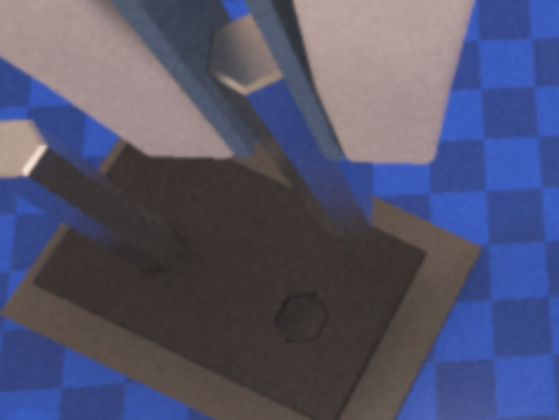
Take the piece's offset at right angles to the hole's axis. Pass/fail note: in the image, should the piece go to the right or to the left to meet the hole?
To the left
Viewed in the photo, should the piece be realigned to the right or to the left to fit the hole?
Left
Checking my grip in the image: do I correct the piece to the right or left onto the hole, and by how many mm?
Left, 9 mm
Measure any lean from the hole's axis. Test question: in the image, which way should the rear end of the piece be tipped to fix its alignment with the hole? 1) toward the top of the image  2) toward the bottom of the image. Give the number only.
1
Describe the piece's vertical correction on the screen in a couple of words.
Move it down
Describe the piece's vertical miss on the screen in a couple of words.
Too far up
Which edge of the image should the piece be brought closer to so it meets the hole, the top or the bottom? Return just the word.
bottom
